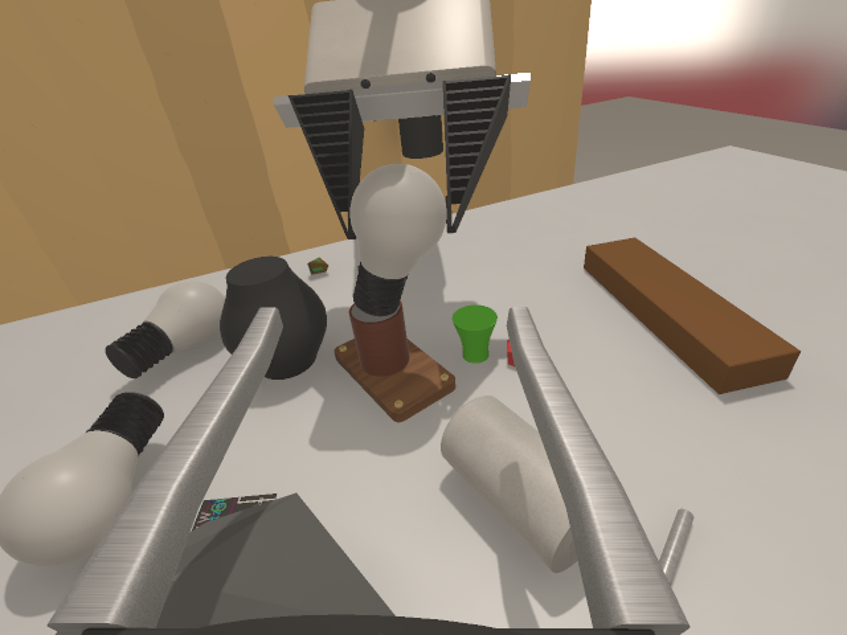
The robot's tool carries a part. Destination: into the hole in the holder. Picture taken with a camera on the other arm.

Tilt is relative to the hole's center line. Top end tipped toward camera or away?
toward
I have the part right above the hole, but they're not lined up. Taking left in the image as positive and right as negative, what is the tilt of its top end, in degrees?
-19°
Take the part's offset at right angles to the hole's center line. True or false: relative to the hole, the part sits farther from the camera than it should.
False
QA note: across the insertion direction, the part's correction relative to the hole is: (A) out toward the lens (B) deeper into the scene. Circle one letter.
B
